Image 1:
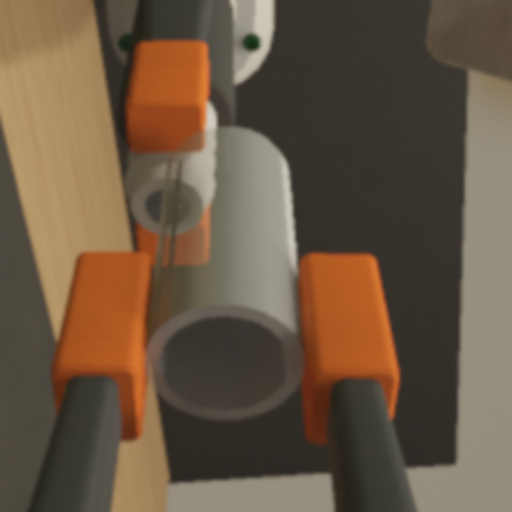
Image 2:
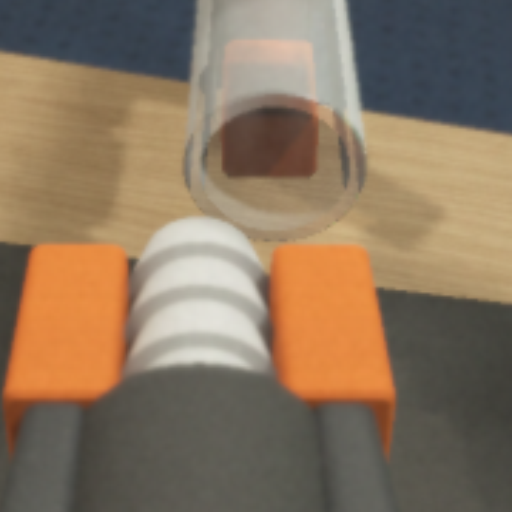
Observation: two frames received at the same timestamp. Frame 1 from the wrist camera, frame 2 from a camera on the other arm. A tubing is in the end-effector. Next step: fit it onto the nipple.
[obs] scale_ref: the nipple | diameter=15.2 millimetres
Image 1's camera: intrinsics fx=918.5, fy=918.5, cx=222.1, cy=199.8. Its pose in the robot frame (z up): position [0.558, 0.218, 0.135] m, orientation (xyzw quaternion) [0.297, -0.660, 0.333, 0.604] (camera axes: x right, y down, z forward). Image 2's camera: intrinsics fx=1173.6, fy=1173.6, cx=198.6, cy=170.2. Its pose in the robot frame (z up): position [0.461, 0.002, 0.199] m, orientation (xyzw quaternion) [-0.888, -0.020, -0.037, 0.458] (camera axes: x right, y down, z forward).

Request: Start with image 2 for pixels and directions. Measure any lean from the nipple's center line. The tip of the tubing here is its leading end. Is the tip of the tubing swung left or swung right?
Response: It's swung left.
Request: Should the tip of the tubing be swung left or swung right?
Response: It should be swung right.
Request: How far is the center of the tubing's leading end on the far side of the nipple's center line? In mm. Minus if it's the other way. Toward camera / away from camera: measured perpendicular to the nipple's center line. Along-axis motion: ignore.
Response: -9.3
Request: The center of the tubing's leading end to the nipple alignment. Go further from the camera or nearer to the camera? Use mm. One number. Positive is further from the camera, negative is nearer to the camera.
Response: +9.3
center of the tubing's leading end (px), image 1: (226, 178)
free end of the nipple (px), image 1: (167, 207)
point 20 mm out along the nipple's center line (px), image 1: (160, 290)
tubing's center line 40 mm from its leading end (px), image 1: (224, 362)
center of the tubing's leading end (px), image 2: (274, 170)
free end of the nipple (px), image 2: (199, 261)
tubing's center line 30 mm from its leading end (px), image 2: (271, 35)
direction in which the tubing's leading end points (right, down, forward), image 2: [-0.04, 0.56, -0.83]
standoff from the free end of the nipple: 3.0 mm
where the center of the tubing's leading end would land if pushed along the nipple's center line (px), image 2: (276, 187)
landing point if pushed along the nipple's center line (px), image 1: (226, 167)
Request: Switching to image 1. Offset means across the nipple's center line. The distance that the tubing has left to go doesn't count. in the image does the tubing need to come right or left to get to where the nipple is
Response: left
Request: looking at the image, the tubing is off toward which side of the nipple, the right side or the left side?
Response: the right side
